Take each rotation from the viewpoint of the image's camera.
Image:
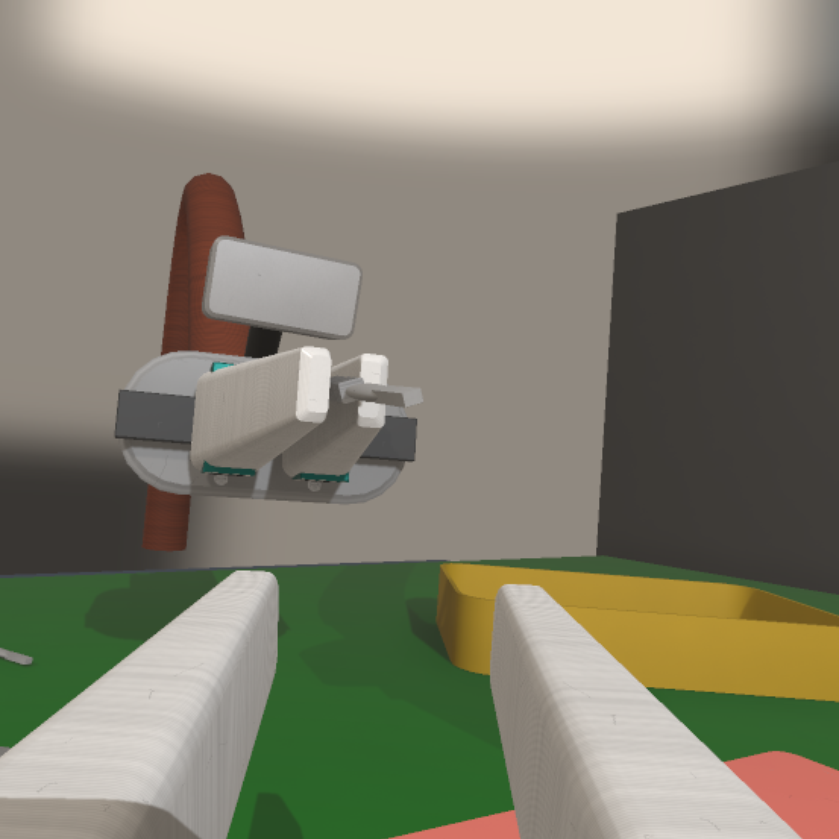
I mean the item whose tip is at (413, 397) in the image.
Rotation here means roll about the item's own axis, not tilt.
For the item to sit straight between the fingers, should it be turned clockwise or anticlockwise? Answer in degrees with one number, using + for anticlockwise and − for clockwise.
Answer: -20
